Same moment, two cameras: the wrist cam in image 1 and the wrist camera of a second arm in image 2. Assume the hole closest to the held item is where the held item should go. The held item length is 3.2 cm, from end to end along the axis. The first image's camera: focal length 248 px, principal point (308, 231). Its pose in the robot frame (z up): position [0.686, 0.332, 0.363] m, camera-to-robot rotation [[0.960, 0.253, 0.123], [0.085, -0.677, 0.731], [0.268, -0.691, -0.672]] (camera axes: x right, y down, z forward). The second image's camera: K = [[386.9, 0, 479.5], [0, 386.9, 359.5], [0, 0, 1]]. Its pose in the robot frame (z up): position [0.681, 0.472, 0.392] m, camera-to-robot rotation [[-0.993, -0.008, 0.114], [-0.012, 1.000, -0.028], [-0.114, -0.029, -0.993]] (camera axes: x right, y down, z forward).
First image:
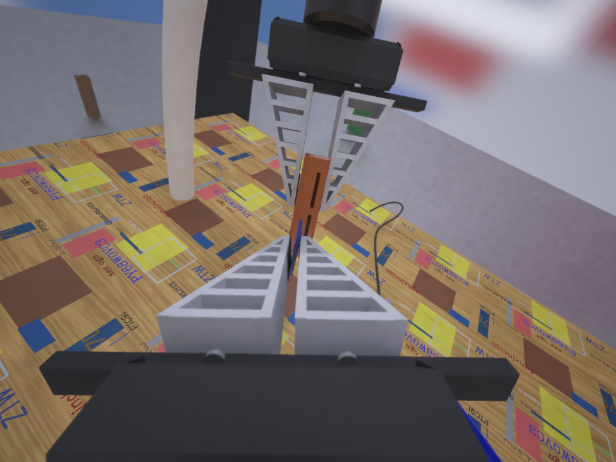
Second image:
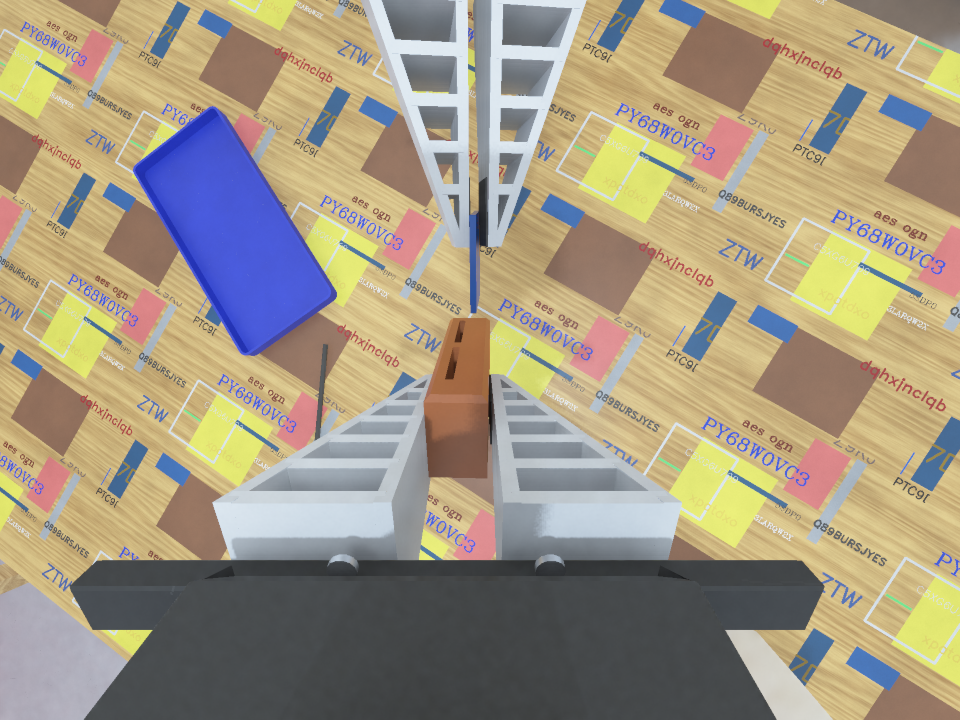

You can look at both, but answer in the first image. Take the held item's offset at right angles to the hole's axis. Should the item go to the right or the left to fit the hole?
It should go to the right.

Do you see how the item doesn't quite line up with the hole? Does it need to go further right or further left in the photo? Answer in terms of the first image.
It needs to go further right.

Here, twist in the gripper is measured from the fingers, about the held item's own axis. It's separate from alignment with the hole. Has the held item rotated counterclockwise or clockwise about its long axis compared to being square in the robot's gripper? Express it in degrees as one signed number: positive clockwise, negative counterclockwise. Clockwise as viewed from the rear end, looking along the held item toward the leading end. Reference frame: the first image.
12

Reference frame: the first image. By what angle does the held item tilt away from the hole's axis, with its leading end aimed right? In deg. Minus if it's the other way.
0

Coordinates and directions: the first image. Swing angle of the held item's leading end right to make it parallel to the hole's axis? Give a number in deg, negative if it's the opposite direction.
0
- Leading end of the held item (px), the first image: (297, 236)
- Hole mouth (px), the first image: (306, 231)
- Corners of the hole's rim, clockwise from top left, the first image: (308, 214), (311, 215), (304, 247), (301, 247)
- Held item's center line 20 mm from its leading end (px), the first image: (295, 248)
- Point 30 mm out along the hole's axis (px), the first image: (306, 247)
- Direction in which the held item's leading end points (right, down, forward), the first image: [0.00, -0.30, 0.95]
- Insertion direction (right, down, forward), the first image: [0.00, -0.30, 0.95]
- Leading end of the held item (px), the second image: (475, 304)
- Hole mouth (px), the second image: (460, 330)
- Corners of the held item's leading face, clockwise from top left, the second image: (474, 295), (479, 295), (476, 313), (470, 313)
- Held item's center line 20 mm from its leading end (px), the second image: (475, 248)
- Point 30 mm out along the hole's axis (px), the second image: (458, 249)
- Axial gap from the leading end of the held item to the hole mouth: 10 mm
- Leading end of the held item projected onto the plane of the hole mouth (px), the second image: (475, 329)
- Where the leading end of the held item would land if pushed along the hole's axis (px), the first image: (297, 232)
